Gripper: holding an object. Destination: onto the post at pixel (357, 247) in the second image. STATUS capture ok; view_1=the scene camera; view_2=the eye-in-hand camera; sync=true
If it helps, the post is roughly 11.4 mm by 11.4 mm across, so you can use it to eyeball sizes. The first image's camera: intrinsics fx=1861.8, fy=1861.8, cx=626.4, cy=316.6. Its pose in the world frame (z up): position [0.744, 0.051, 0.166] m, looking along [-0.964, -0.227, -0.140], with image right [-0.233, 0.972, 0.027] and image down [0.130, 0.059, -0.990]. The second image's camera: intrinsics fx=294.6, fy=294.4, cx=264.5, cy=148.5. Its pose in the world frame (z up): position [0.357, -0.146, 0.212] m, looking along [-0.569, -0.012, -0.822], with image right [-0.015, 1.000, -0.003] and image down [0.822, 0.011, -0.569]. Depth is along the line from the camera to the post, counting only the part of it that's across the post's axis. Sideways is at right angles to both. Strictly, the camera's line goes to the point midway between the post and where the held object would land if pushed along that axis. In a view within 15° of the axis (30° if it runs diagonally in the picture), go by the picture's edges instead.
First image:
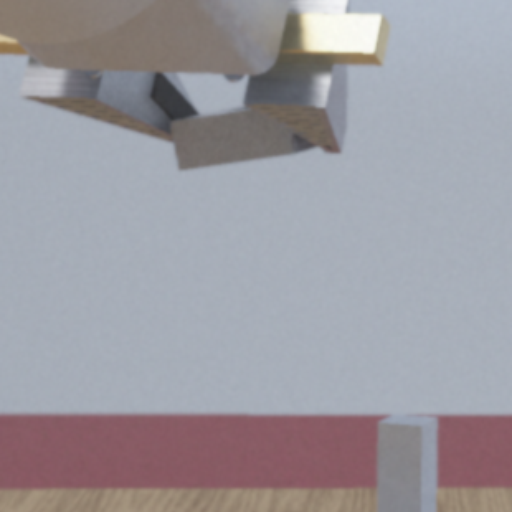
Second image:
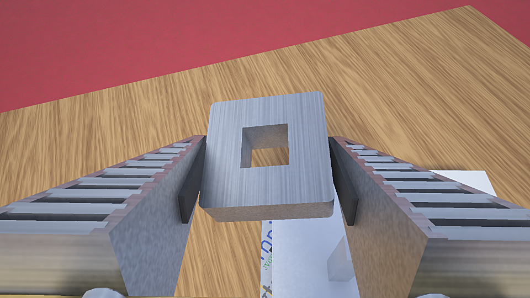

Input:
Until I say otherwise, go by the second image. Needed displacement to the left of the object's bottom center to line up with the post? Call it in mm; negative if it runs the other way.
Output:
-38.1

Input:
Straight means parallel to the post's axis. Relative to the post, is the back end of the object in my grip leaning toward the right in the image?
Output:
No

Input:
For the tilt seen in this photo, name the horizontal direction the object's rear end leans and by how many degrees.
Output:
Left, 7°

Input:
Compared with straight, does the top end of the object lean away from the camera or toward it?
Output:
toward

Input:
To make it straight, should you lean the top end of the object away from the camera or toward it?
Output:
away

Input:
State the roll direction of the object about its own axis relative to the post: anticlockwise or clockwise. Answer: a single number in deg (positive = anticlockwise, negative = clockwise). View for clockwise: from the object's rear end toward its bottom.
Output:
0

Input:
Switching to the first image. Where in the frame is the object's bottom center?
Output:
[263, 154]

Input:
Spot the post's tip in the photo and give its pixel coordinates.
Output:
[407, 419]

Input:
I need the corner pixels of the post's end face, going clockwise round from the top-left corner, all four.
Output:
[377, 422], [394, 414], [437, 417], [421, 425]

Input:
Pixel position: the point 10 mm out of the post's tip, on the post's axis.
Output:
[408, 379]

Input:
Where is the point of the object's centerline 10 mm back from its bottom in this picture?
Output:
[255, 114]

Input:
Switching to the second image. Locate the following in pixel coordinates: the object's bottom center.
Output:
[271, 166]

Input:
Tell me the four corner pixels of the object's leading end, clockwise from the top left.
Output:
[223, 125], [322, 116], [334, 217], [214, 222]

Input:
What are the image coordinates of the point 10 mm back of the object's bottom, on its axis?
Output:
[265, 149]

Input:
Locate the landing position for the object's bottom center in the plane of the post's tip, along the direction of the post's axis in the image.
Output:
[269, 236]

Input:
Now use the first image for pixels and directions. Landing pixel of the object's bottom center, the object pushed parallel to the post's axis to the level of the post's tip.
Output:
[263, 405]

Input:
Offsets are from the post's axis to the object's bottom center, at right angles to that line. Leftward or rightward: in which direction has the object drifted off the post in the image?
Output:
Leftward

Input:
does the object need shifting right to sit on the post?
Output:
yes
